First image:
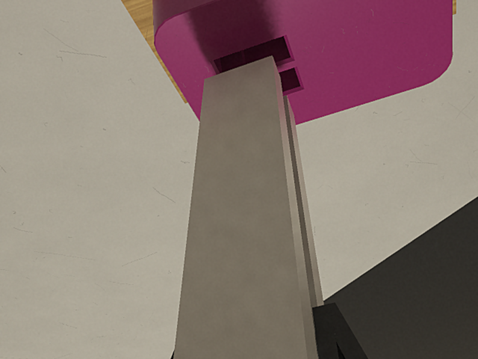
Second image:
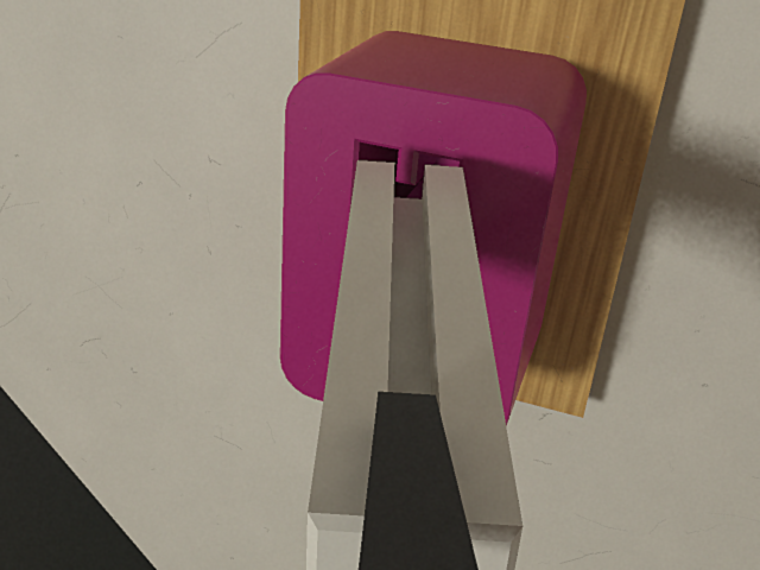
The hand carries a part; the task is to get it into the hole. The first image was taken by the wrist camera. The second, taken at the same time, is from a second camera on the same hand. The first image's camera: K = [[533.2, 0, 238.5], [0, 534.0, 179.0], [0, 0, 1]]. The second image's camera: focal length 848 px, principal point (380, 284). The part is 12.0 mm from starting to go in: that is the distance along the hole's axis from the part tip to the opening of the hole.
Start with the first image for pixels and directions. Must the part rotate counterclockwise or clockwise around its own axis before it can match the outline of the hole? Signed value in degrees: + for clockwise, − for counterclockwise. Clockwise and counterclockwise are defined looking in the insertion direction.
+1.1
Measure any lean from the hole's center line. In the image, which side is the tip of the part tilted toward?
Right
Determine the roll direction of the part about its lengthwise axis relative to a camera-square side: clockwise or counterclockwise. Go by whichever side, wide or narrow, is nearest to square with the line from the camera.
Counterclockwise
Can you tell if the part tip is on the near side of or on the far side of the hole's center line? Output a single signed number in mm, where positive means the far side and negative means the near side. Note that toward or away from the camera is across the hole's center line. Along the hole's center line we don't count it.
-4
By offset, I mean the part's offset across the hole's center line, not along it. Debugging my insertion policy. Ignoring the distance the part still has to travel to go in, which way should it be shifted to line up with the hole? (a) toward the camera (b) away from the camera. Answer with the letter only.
b
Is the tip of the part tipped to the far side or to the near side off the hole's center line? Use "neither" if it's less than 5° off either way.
Far side
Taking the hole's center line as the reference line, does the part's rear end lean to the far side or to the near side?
Near side
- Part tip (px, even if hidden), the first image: (250, 95)
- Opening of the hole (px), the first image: (259, 75)
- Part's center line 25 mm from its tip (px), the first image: (251, 138)
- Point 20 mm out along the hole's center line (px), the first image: (267, 118)
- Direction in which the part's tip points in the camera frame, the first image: [0.00, -0.61, 0.79]
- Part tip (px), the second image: (406, 210)
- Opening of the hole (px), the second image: (402, 201)
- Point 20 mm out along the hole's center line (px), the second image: (374, 234)
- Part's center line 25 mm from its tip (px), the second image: (406, 260)
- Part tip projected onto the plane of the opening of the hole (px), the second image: (421, 191)
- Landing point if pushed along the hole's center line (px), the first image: (245, 70)
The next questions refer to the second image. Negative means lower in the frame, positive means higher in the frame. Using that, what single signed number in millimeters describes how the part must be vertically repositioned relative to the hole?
-3 mm
